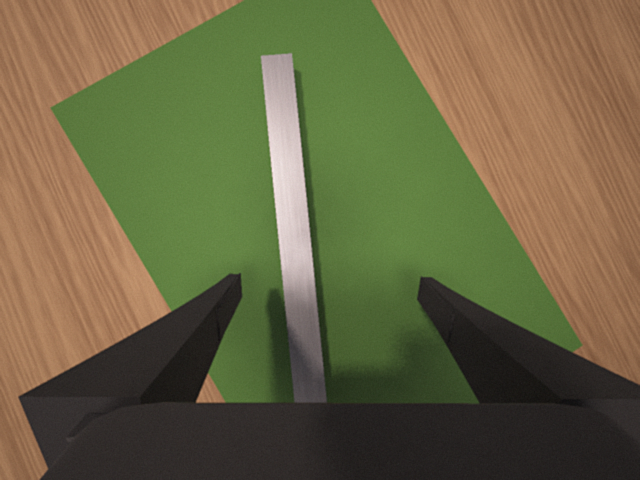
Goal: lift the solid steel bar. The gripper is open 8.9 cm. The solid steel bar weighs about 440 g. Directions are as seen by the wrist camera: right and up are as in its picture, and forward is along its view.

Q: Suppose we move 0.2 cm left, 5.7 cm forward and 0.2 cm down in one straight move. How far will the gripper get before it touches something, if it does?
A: About 3.3 cm

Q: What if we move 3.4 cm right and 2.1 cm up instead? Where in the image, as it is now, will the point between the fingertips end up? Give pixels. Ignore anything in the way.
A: (397, 245)

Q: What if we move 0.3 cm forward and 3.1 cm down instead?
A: (330, 345)
